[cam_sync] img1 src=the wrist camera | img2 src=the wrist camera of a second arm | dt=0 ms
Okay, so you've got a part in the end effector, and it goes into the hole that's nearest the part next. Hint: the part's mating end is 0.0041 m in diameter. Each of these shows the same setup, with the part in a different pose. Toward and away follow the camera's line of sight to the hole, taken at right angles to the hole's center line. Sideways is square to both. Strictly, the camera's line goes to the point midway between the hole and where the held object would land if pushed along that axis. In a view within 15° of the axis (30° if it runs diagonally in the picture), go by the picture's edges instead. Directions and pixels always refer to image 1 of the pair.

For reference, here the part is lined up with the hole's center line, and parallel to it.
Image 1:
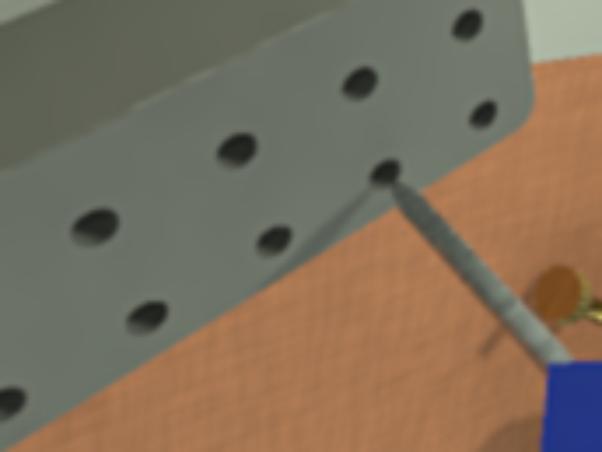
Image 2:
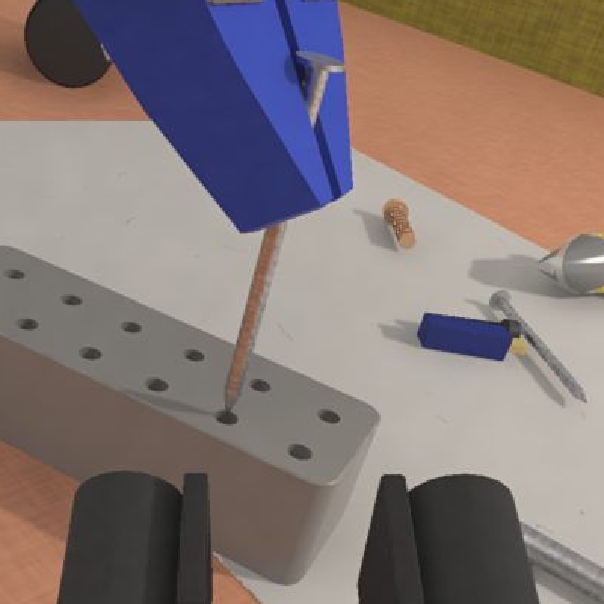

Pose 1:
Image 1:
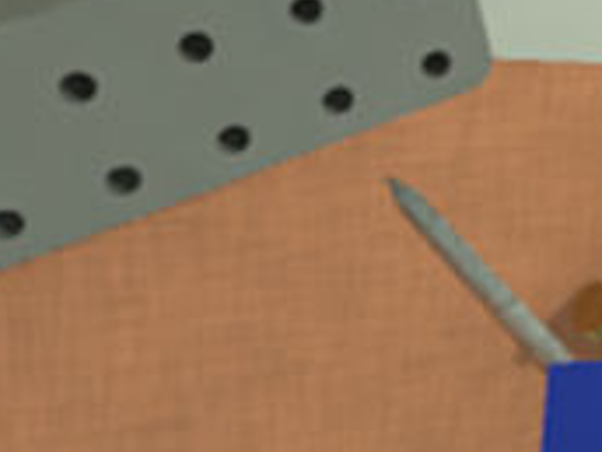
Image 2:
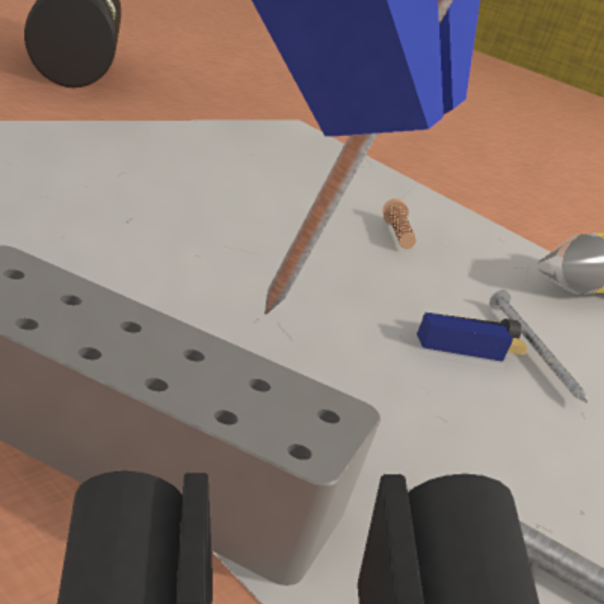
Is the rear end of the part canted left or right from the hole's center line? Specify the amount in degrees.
14 degrees right
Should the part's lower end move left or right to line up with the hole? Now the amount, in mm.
3 mm left
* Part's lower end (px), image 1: [388, 178]

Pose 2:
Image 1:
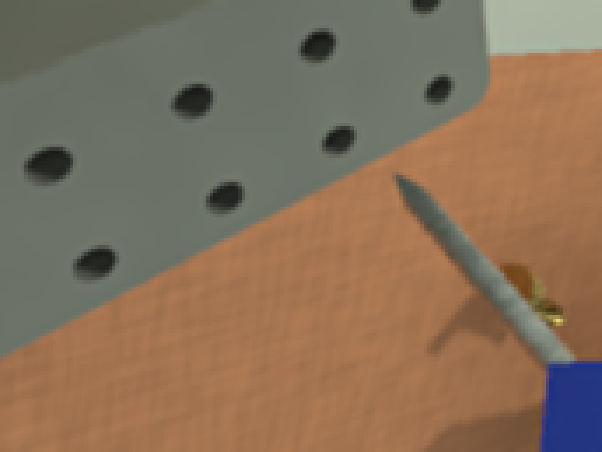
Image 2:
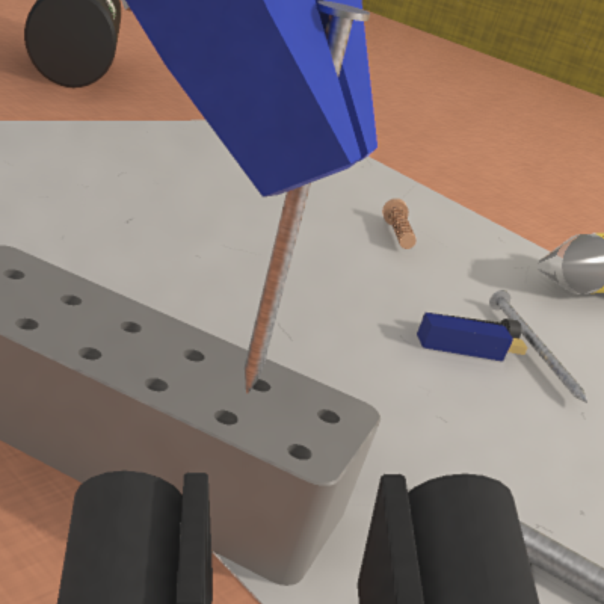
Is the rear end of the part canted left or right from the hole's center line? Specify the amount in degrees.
1 degree left
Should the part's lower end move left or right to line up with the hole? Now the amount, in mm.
3 mm left
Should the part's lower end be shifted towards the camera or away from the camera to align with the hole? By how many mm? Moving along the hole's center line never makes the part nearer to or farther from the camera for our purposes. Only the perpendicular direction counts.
4 mm towards
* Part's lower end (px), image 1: [395, 174]
